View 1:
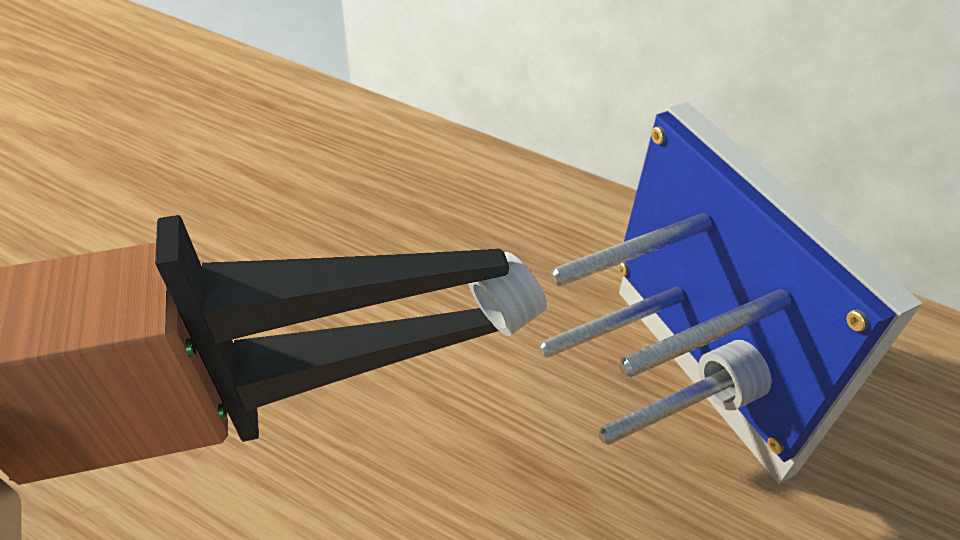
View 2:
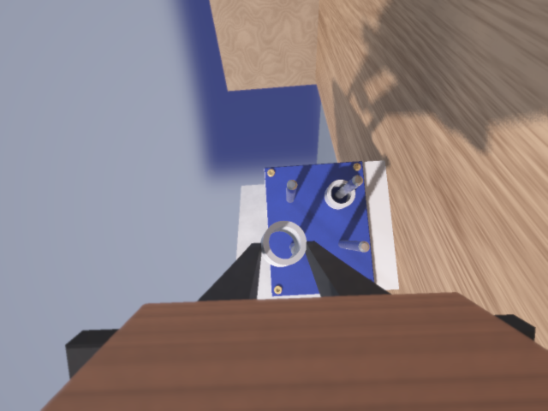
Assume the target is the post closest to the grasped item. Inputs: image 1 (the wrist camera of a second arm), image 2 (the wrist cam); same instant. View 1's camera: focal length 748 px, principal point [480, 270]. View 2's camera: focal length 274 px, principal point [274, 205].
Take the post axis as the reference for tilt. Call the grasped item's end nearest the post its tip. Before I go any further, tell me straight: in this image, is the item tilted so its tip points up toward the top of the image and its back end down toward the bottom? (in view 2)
No
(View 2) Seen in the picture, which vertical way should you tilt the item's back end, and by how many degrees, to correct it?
Down, 9.1°
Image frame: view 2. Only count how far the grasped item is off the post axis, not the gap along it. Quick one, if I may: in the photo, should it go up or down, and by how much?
Down, 3.2 mm
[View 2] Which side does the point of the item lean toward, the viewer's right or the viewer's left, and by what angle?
The viewer's left, 11.3°
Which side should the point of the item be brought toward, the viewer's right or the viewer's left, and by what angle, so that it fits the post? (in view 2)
The viewer's right, 11.3°
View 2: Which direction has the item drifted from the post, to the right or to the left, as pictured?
It has drifted to the left.
